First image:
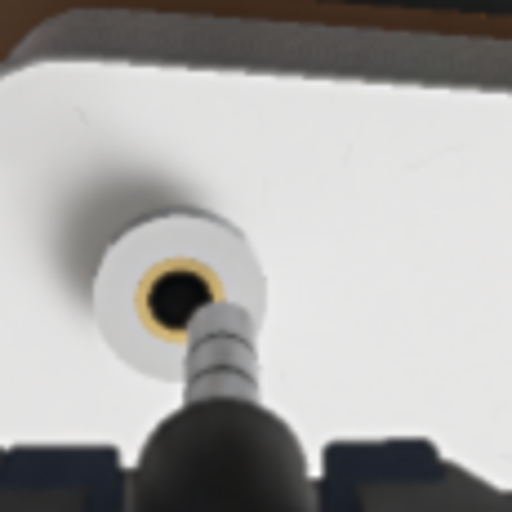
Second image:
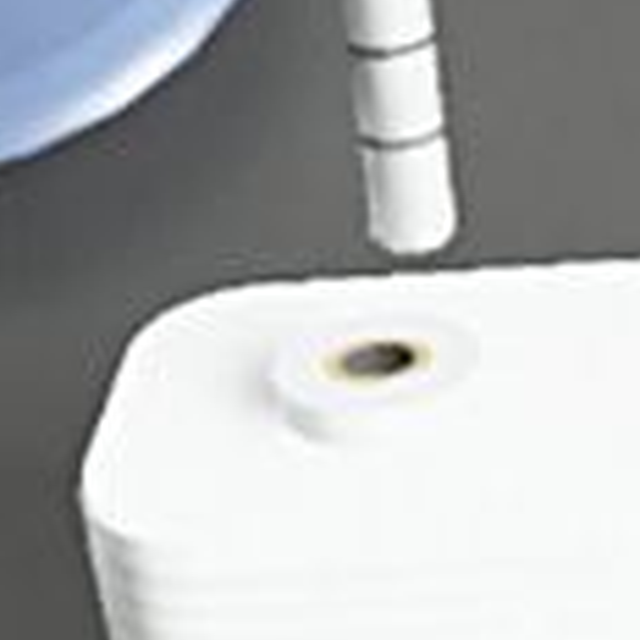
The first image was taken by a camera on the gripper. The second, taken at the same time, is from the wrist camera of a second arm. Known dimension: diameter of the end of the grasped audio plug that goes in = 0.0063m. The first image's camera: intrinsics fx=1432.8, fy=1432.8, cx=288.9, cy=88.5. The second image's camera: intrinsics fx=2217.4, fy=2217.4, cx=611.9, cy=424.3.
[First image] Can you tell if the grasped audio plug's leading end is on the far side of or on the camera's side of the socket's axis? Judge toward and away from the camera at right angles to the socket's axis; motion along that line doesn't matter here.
camera's side

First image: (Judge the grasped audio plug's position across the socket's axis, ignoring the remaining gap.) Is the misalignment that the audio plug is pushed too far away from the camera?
No

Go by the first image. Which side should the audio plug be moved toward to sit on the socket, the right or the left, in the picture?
left

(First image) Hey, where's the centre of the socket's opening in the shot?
(180,300)

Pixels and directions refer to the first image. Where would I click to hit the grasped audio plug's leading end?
(222,330)

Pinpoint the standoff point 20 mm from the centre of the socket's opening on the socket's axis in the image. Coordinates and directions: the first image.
(174,378)

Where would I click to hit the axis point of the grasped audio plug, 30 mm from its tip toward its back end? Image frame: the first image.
(222,479)

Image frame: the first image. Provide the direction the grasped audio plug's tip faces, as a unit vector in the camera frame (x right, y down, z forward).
[-0.05, -0.19, 0.98]

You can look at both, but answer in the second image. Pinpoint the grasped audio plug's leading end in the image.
(414,240)

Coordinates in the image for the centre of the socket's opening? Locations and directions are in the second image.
(378,360)

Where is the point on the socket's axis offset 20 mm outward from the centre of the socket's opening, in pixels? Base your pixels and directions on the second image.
(347,134)

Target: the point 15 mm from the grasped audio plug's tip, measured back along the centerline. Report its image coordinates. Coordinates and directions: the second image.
(392,63)

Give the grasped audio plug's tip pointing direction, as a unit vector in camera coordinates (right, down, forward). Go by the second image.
[0.07, 0.87, 0.49]

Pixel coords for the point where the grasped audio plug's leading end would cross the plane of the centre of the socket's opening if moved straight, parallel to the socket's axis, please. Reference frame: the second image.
(428,351)

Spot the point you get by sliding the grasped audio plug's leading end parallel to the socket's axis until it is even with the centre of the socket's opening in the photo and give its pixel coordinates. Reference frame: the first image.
(221,294)
